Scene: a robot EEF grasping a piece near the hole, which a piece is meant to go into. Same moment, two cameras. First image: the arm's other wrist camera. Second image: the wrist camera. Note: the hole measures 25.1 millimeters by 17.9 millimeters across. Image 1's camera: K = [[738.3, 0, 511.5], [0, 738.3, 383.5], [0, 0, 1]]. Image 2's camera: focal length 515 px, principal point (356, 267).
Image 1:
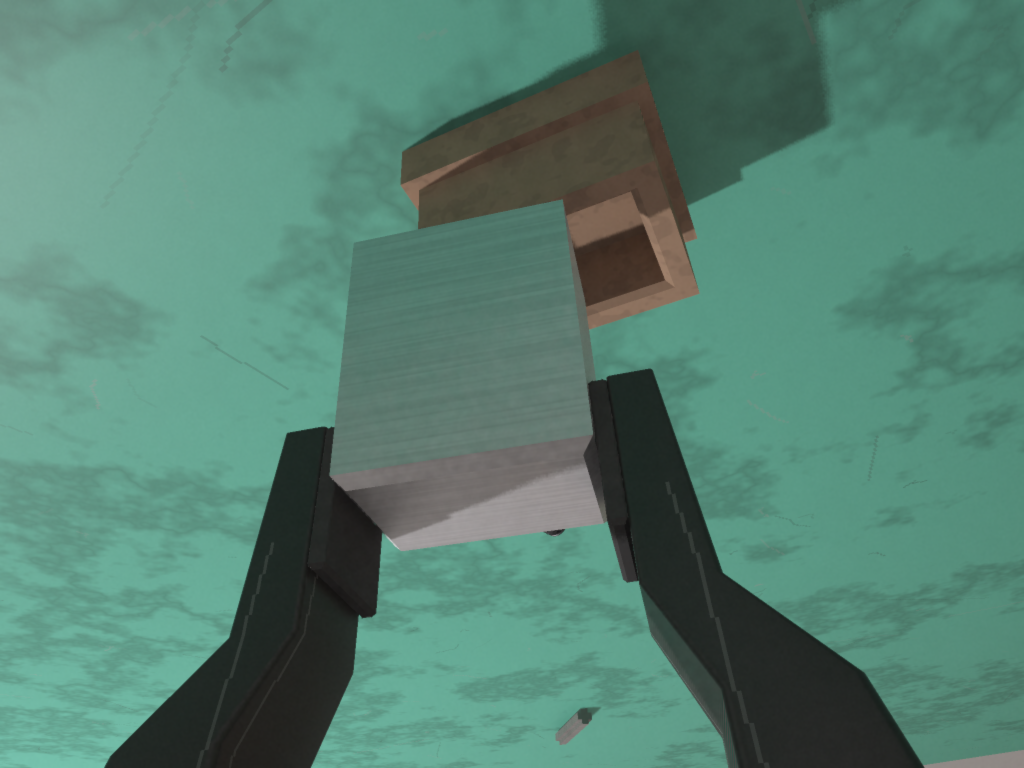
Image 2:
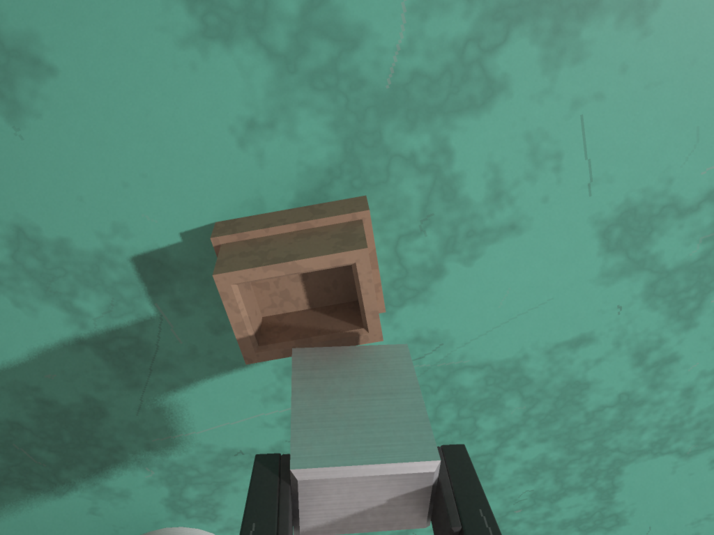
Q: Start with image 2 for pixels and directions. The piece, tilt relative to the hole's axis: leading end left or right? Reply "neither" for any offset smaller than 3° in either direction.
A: neither

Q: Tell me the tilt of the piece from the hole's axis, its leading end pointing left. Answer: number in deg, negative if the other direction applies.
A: 1

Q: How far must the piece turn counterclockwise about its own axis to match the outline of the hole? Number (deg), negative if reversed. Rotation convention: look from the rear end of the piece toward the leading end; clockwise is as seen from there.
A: 11

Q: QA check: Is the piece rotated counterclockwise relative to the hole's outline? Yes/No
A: No

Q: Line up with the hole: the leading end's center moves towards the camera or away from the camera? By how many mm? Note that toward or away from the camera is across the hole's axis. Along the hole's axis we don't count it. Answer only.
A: 13 mm towards

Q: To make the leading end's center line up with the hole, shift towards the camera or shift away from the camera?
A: towards

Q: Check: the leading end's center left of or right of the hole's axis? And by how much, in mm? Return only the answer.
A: 10 mm right

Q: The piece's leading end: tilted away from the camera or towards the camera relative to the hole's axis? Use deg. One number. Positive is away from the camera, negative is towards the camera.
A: 2

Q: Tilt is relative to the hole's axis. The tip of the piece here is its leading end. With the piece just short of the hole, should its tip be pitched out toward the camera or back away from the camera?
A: Out toward the camera

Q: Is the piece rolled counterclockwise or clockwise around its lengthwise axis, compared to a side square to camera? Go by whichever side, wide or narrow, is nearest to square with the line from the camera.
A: clockwise
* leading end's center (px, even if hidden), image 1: (475, 266)
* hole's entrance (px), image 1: (565, 273)
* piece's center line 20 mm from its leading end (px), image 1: (479, 399)
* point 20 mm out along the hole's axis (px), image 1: (580, 385)
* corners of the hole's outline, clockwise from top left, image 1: (457, 261), (632, 196), (666, 285), (510, 337)
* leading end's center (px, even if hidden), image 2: (348, 373)
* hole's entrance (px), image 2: (303, 310)
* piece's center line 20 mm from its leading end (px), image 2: (357, 444)
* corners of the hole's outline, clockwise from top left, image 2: (236, 287), (351, 267), (364, 330), (258, 349)
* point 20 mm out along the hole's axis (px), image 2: (302, 373)
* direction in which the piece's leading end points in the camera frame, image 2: [-0.10, -0.50, 0.86]
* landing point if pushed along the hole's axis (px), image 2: (346, 350)
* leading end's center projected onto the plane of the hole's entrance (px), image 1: (474, 224)

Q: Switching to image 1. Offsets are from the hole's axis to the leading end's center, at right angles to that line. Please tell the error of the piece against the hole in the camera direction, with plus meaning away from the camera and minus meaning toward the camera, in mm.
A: -11 mm

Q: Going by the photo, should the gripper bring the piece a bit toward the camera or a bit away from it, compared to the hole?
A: A bit away from the camera, 11 mm.
